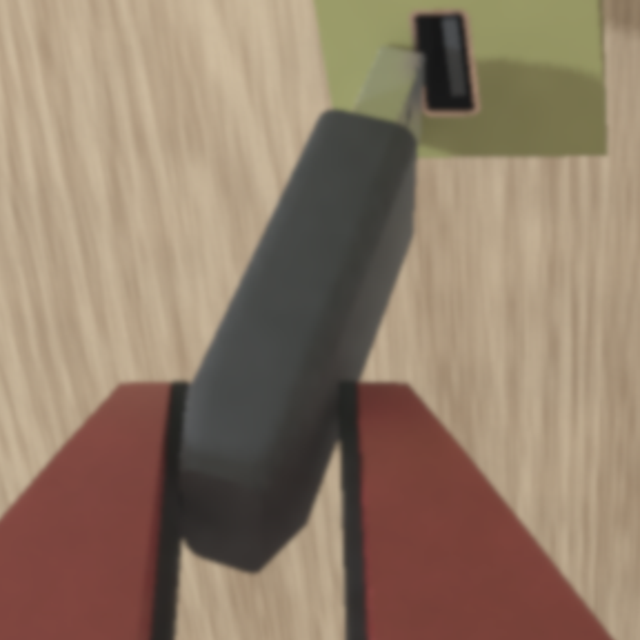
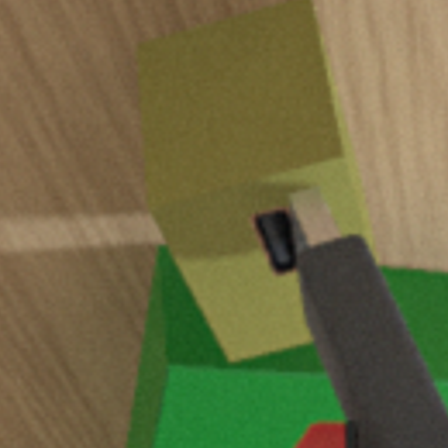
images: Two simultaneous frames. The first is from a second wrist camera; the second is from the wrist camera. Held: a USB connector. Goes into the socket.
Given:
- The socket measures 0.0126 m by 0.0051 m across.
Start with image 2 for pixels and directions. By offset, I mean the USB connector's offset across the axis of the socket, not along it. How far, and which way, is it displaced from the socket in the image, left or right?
4.2 mm right
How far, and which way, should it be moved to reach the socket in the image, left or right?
4.2 mm left
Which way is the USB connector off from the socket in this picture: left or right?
right
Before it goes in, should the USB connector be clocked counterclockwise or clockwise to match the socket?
counterclockwise
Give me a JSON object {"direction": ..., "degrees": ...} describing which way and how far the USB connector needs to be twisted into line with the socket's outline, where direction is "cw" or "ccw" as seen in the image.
{"direction": "ccw", "degrees": 8}
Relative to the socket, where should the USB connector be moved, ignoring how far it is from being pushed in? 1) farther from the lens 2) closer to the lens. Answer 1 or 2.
1
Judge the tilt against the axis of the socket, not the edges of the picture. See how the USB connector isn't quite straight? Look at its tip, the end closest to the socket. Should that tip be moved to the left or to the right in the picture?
Right
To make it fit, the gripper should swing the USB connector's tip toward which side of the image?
Right
